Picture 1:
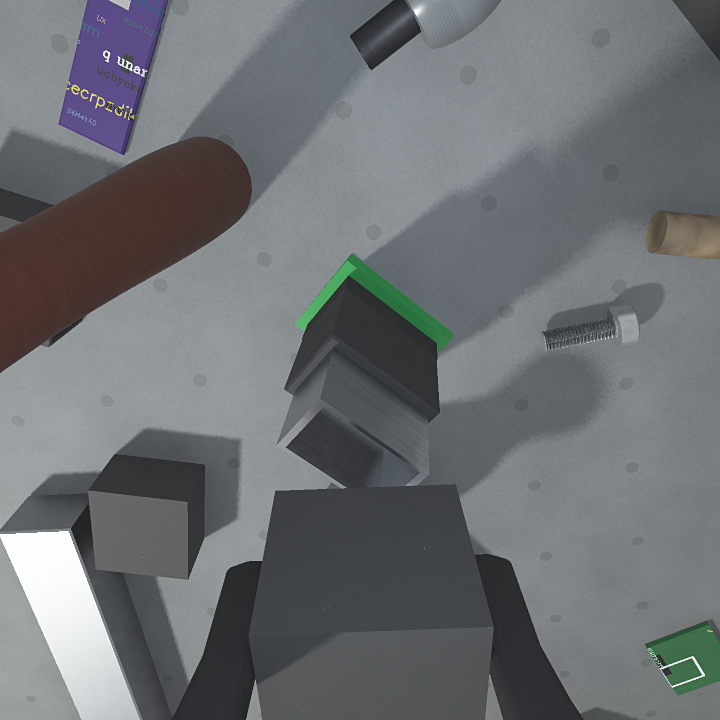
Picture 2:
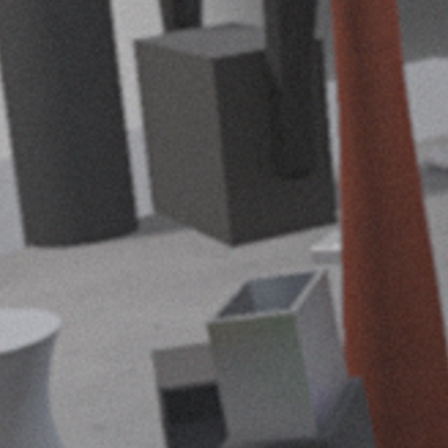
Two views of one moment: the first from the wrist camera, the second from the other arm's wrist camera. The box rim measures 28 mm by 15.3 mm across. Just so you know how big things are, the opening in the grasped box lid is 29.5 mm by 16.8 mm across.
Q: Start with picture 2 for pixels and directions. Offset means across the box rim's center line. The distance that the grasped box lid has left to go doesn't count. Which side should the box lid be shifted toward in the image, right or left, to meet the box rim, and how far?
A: Right, 1.9 mm

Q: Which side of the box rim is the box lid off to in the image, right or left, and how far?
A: Left, 1.9 mm

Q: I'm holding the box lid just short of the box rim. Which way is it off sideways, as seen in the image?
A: Left.

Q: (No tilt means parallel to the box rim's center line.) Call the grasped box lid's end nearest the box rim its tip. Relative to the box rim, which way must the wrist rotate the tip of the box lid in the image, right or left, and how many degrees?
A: Right, 5.7 degrees

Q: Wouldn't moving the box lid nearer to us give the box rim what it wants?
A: No

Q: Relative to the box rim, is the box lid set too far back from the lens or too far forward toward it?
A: Too far forward toward the lens, 5.1 mm.

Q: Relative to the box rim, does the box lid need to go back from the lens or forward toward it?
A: Back from the lens, 5.1 mm.

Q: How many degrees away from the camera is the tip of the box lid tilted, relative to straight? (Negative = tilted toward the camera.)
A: 4.0°
